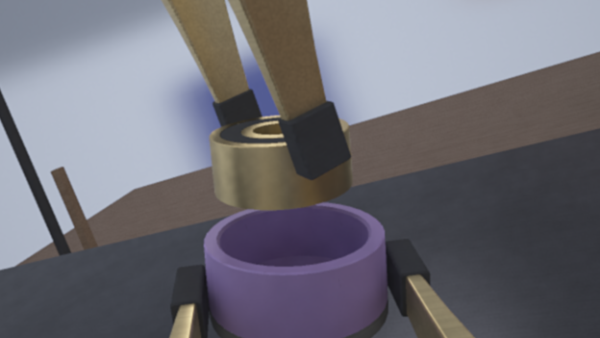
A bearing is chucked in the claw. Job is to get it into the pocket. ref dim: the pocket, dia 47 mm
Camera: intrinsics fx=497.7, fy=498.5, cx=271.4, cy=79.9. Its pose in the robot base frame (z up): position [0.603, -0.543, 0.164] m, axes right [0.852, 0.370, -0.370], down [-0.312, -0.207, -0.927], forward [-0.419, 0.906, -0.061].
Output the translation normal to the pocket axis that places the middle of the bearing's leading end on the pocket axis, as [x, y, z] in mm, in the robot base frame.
[5.8, -8.5, -0.8]

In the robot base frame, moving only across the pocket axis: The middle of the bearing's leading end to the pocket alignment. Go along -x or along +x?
+x

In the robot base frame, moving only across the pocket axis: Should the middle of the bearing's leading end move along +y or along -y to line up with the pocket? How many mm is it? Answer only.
-y, 9 mm

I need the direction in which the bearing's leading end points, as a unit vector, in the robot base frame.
[-0.29, -0.06, -0.96]

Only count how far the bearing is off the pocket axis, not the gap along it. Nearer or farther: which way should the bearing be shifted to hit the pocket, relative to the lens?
Nearer

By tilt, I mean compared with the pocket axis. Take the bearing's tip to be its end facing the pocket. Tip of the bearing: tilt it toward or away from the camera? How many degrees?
Toward, 2°

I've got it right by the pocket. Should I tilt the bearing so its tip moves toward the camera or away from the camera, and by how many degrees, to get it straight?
Tip toward the camera, 2°

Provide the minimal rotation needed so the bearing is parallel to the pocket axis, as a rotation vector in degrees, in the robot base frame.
[-2, 0, 1]

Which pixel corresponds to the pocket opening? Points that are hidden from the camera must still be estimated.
(293, 231)

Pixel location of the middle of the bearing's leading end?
(283, 183)

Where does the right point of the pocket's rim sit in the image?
(367, 226)

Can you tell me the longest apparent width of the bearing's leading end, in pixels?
138 px

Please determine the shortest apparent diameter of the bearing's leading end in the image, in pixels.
46 px

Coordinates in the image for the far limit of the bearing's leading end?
(282, 163)

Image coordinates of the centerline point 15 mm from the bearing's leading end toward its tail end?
(279, 139)

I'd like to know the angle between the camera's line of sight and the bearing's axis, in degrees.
71 degrees

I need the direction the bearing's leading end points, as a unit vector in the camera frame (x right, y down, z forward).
[0.09, 0.99, 0.12]

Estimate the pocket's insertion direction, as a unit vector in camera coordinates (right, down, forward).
[0.07, 0.99, 0.09]

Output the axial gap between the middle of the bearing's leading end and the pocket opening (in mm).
13 mm

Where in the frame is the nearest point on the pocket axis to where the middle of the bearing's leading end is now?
(290, 192)

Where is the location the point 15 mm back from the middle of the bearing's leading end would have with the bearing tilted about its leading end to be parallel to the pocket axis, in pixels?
(280, 139)

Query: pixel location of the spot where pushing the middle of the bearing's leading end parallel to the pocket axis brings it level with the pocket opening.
(286, 219)
